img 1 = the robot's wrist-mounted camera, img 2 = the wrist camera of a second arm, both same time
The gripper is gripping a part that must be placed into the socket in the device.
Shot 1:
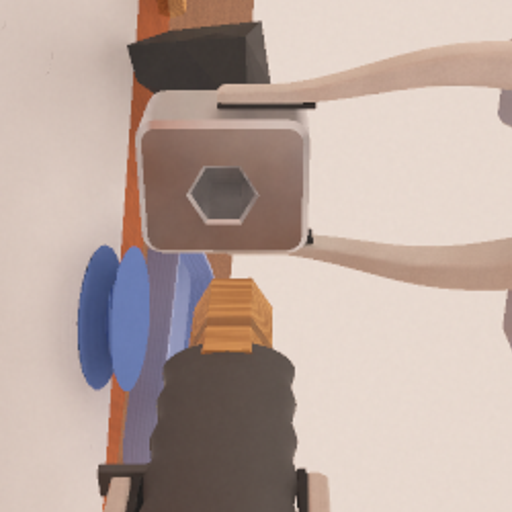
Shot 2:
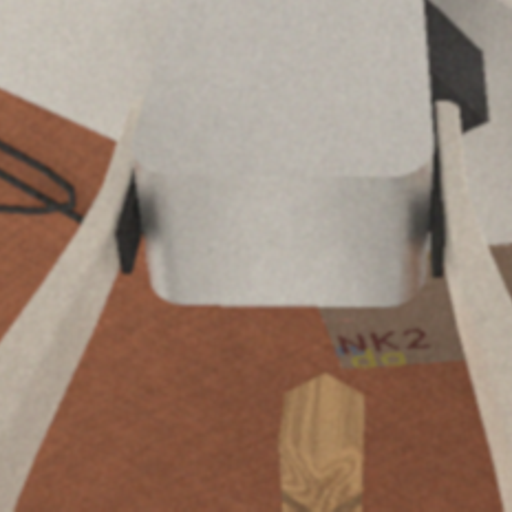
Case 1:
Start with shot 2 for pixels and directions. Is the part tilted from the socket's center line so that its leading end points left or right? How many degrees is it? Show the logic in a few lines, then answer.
Leading end at (322, 415)
20 mm back along its center line: (323, 479)
If it were straight, that would be at (323, 479)
The difference has a component of 0.0 px right
At about 5.3 px/mm, that's 0.0 / 5.3 = 0.0 mm
Its tail end leans asin(0.0 / 20) = 0° that way
Answer: 0°
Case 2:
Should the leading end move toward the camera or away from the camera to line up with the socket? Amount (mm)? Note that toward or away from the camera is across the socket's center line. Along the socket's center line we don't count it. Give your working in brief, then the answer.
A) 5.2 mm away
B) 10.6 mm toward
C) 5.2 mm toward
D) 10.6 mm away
Shot 2: leading end at (322, 415), socket at (303, 183)
Shot 1: leading end at (233, 306), socket at (222, 195)
Let g be the gap along the axis, d the offset away from shot 2's camera, and s the offset to the right in shot 2
s ≈ 2.3 mm
In shot 2 it looks 39.5 mm out along the axis: 0.68 g - 0.73 d + 0.01 s = 39.5
In shot 1 it looks 5.3 mm across the axis (right is positive): -1.0 d + 0.06 s = 5.3
Solving: g = 52.5 mm, d = -5.2 mm
Answer: A
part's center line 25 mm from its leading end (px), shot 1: (228, 374)
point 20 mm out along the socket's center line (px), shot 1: (218, 228)
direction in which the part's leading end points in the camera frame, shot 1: [0.01, -0.46, 0.89]
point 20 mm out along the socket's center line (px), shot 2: (306, 269)
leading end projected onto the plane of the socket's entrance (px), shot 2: (319, 208)
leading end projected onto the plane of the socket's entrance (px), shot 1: (241, 204)
